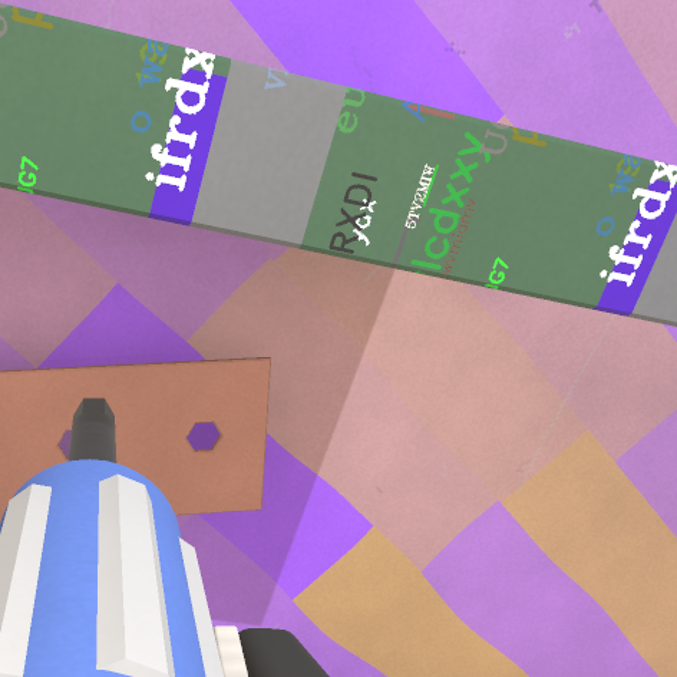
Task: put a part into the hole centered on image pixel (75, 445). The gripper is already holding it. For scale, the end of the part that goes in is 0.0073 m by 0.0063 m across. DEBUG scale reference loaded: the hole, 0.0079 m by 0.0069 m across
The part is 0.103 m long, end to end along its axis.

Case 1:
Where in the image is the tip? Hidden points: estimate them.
[94, 414]
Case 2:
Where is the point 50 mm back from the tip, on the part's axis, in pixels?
[89, 528]
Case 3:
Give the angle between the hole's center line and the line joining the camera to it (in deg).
23°
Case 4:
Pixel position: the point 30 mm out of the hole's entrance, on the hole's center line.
[89, 504]
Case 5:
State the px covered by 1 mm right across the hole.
4.5
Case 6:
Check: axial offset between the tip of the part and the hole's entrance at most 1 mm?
No
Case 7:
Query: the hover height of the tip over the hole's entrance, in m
0.0361 m
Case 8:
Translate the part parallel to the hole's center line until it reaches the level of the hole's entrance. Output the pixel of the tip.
[75, 356]
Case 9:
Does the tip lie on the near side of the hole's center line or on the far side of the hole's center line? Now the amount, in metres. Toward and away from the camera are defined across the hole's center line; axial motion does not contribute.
Near side, 0.0198 m
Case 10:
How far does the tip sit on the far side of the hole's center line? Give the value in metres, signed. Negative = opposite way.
-0.0198
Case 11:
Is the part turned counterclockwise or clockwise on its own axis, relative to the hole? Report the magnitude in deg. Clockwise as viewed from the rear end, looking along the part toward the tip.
Clockwise, 2°
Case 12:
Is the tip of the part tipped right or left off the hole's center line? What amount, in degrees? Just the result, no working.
Right, 6°
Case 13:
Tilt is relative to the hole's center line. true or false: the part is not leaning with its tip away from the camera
false
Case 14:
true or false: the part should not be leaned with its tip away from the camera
true
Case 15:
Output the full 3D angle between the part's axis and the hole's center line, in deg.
8°
